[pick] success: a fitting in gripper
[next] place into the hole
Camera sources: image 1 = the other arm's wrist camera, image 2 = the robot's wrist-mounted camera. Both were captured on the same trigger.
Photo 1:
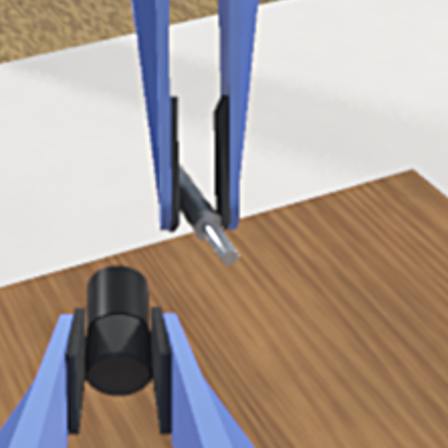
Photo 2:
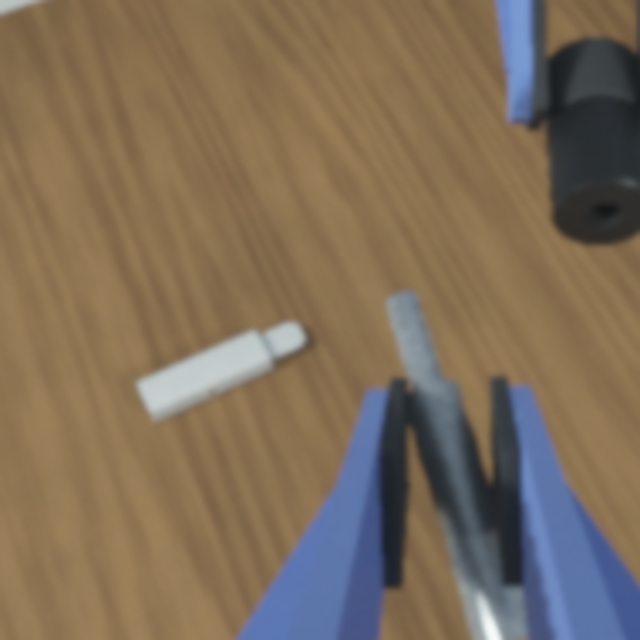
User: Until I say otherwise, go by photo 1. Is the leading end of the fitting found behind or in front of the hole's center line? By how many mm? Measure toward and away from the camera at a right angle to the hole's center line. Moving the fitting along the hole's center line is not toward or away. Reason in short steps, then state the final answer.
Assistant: Photo 1: tip at (230, 258), hole at (117, 287)
Photo 2: tip at (401, 300), hole at (604, 215)
Let g be the gap along the axis, d the offset away from photo 1's camera, and s the offset to the right in photo 1
s ≈ 29.9 mm
In photo 1 it looks 7.4 mm out along the axis: 0.69 g - 0.72 d + 0.08 s = 7.4
In photo 2 it looks 8.7 mm out along the axis: 0.78 g + 0.6 d - 0.16 s = 8.7
Solving: g = 13.0 mm, d = 5.5 mm
So: behind, 5.5 mm
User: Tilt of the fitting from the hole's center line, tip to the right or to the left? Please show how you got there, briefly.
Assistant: Tip at (230, 258)
30 mm back along its center line: (192, 203)
If it were straight, that would be at (219, 190)
The difference has a component of 27.8 px to the left
At about 3.42 px/mm, that's 27.8 / 3.42 = 8.1 mm
Its back end leans asin(8.1 / 30) = 16° that way, so its tip points to the right
So: right
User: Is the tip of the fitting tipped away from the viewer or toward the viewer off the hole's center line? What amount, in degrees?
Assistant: toward, 6°
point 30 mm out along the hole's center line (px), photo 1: (116, 214)
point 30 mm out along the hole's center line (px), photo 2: (621, 386)
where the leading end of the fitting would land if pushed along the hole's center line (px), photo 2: (402, 230)
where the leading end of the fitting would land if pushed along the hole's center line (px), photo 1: (236, 291)
